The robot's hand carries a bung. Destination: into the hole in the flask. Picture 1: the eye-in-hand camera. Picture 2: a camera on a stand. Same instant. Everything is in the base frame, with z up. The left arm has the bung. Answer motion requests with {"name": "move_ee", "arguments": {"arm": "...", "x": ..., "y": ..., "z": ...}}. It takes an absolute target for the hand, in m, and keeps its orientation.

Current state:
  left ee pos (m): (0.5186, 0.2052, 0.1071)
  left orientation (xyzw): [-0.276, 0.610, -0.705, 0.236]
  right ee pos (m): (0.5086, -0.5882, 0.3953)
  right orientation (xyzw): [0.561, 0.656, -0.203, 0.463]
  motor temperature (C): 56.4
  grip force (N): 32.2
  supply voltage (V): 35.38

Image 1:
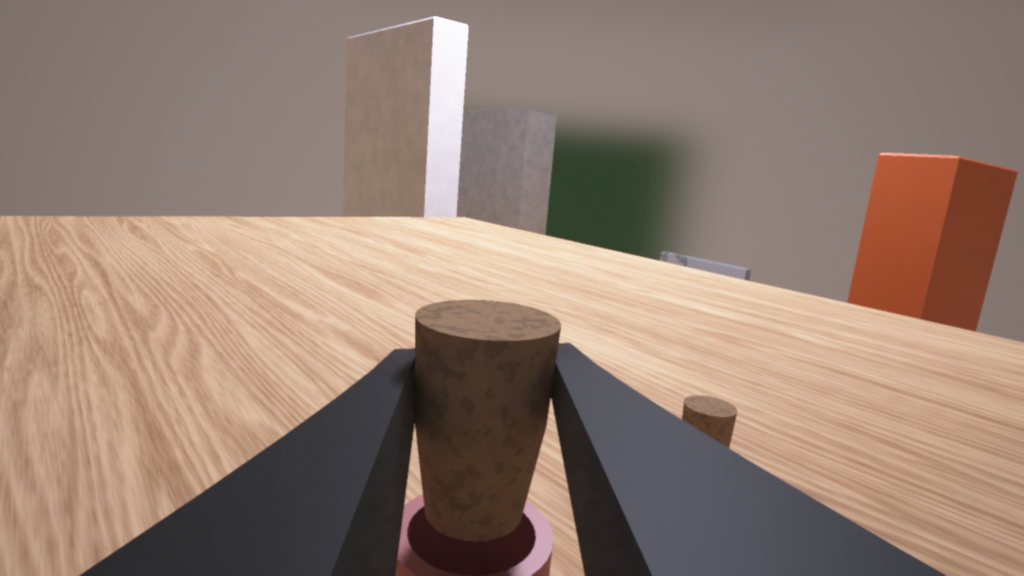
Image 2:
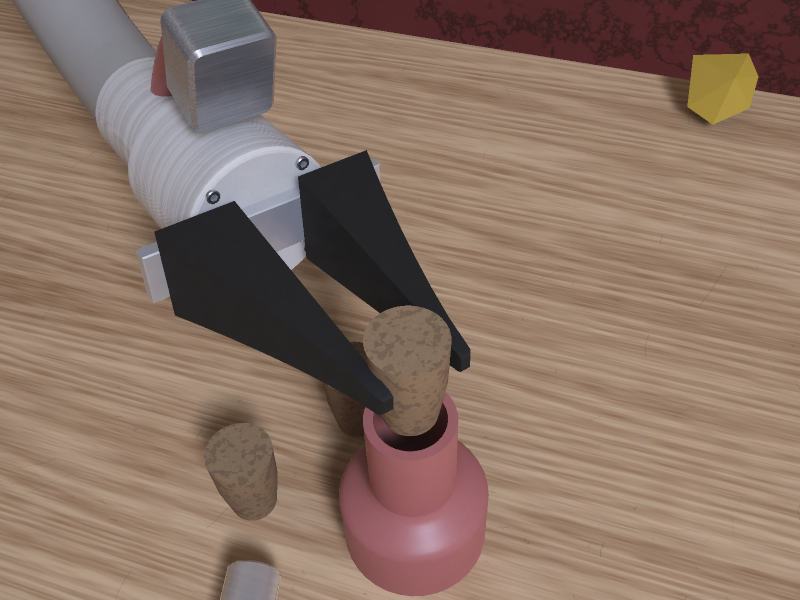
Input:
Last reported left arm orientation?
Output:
[-0.276, 0.610, -0.705, 0.236]
